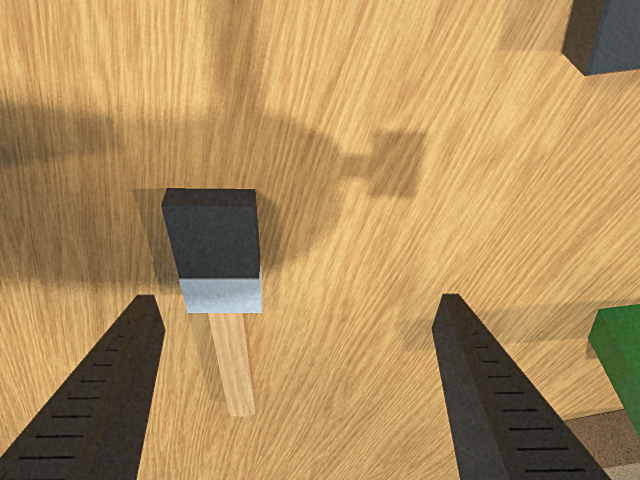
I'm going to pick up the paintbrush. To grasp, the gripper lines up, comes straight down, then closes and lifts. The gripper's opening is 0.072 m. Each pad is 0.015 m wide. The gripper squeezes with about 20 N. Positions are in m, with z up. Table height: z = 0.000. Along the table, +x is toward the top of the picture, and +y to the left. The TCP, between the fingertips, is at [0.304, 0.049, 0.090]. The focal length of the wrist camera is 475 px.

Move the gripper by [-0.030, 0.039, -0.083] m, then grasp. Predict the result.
It's held firmly, and lifts cleanly.

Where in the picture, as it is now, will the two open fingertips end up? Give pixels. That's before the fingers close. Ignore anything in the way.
[125, 200] and [294, 201]

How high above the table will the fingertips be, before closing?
0.006 m

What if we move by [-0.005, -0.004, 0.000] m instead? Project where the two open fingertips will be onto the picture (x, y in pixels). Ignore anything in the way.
[180, 323] and [449, 321]

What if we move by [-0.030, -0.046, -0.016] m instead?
[333, 327] and [549, 326]
